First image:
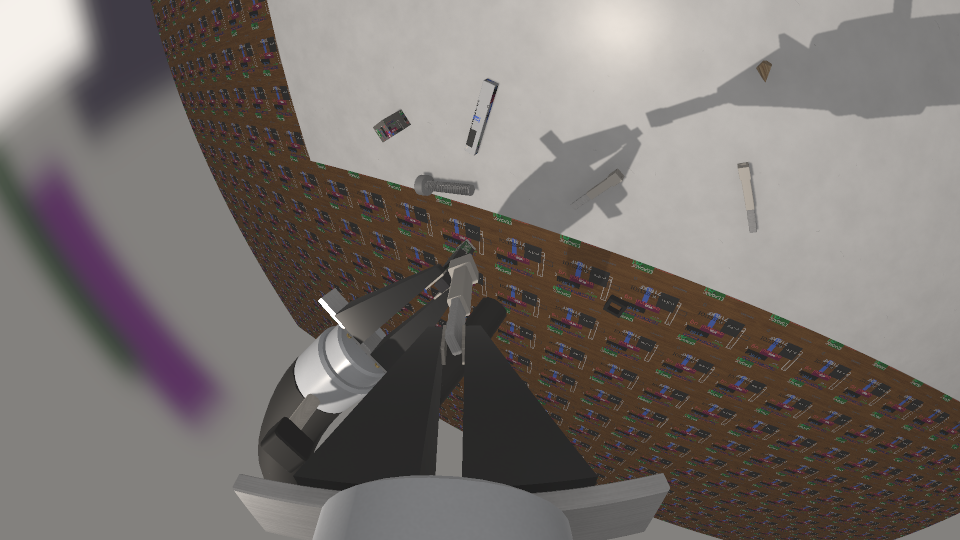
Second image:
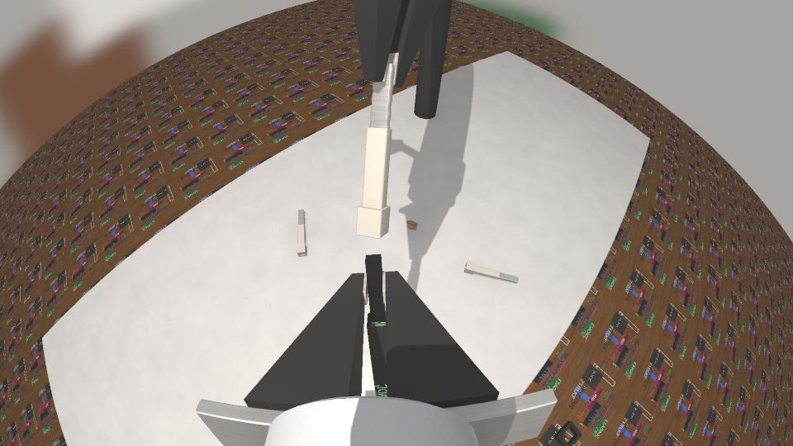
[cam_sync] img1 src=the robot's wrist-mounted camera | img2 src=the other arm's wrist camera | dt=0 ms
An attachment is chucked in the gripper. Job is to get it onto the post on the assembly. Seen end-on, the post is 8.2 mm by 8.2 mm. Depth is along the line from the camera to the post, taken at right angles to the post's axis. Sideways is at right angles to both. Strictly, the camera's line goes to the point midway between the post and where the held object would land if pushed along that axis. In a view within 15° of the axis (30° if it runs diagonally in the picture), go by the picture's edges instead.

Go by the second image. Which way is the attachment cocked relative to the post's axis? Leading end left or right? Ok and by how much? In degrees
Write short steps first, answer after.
Leading end at (372, 233)
50 mm back along its center line: (378, 147)
If it were straight, that would be at (366, 147)
The difference has a component of 11.5 px right
At about 1.81 px/mm, that's 11.5 / 1.81 = 6.4 mm
Its rear end leans asin(6.4 / 50) = 7° that way, so its leading end points left
=> Left, 7 degrees
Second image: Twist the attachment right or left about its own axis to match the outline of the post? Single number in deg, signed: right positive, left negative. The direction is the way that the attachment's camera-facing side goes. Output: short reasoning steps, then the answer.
Across its leading end, its midline runs from (361, 231) to (384, 235)
Matched to the post, that would run from (359, 232) to (385, 234)
So it's rolled about 21° left
=> 21
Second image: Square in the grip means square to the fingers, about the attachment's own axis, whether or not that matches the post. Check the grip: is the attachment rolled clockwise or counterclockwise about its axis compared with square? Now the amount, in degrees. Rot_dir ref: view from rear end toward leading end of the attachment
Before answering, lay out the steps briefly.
Across its leading end, its midline runs from (361, 231) to (384, 235)
Square in the fingers, that would run from (363, 230) to (382, 236)
So it's rolled about 19° counterclockwise
=> Counterclockwise, 19 degrees
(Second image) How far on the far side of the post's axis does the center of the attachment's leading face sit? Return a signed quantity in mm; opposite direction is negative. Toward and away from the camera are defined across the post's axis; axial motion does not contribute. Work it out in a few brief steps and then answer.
The second image: leading end at (372, 233), post at (373, 257)
The first image: leading end at (464, 266), post at (441, 286)
Let g be the gap along the axis, d the offset away from the second image's camera, and s the offset to the right in the second image
s ≈ 0.7 mm
In the second image it looks 14.1 mm out along the axis: 0.92 g + 0.38 d = 14.1
In the first image it looks -19.0 mm out along the axis: 0.36 g - 0.91 d + 0.2 s = -19.0
Solving: g = 5.7 mm, d = 23.3 mm
=> 23.3
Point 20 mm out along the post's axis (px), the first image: (435, 295)
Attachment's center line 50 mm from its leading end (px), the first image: (459, 298)
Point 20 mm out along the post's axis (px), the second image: (370, 220)
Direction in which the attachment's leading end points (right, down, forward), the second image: [-0.08, 0.96, 0.27]
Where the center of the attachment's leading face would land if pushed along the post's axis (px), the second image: (373, 242)
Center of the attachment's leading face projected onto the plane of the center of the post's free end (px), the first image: (465, 264)
